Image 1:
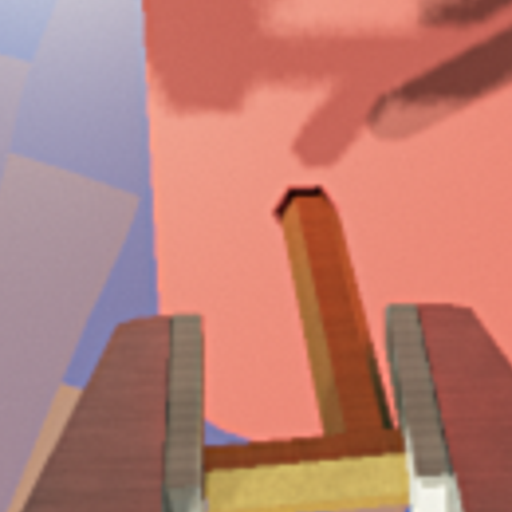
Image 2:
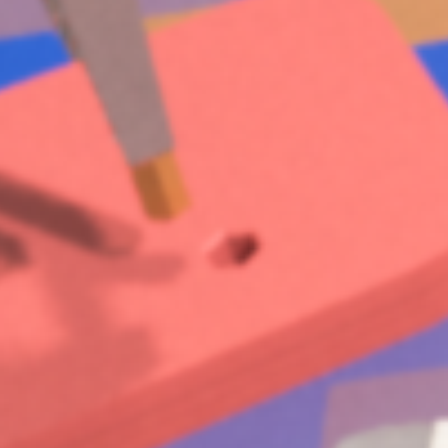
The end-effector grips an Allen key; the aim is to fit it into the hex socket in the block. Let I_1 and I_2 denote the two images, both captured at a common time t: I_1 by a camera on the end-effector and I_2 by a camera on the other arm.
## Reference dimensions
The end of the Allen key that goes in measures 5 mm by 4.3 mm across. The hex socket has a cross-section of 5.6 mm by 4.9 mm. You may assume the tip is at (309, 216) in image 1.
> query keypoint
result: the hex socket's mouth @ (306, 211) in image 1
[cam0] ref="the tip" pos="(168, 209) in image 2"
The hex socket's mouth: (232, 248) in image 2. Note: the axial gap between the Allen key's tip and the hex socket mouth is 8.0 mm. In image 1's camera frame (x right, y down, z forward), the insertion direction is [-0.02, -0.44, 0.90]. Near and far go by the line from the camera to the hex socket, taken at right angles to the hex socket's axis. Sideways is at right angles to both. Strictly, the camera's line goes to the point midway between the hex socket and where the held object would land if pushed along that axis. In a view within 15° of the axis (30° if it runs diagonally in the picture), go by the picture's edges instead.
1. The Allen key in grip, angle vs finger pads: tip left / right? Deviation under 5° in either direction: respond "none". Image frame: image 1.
none
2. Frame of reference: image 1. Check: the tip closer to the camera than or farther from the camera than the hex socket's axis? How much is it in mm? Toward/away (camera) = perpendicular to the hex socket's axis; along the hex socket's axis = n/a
Closer, 5 mm
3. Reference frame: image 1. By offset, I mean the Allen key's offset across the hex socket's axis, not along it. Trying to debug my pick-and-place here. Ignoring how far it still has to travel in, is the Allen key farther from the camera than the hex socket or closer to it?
Closer
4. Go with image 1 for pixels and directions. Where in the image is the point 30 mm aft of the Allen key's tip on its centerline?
(365, 458)
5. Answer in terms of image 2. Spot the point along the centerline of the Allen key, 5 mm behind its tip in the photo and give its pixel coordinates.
(154, 169)
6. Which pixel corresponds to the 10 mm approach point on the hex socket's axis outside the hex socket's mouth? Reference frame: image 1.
(312, 275)
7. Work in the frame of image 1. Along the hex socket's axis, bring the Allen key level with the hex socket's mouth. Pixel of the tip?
(304, 168)
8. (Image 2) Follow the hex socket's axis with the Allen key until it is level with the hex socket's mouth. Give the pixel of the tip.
(189, 266)
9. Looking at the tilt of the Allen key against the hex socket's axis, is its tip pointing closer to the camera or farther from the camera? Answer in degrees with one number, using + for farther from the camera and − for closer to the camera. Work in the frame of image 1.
-0.6
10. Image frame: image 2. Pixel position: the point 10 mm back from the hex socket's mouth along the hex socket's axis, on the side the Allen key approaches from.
(207, 175)
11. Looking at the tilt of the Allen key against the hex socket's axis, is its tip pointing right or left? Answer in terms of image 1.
Left
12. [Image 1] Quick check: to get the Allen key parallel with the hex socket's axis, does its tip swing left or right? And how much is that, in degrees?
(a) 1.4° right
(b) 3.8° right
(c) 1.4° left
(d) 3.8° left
b
